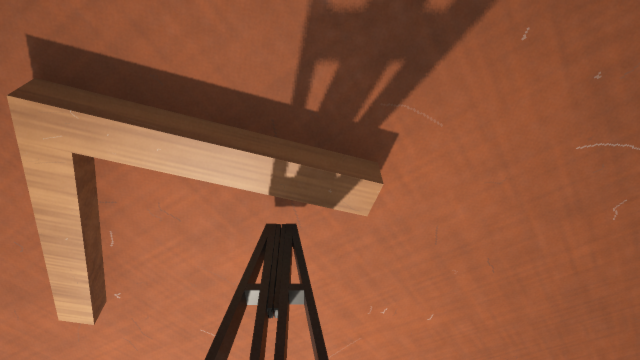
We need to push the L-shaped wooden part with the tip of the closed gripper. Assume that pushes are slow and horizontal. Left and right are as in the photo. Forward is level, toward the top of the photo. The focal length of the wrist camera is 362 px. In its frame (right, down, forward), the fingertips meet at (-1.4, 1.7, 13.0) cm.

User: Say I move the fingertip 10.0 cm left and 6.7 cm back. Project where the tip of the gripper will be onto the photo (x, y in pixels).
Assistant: (75, 333)

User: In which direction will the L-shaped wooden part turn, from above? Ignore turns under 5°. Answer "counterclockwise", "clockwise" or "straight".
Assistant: straight
